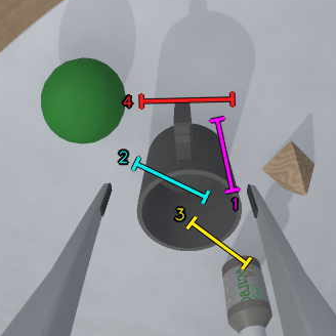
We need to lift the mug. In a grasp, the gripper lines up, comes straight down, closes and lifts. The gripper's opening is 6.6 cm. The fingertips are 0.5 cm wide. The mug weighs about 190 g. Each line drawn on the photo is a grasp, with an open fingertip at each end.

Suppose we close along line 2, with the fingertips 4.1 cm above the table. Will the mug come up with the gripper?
Yes
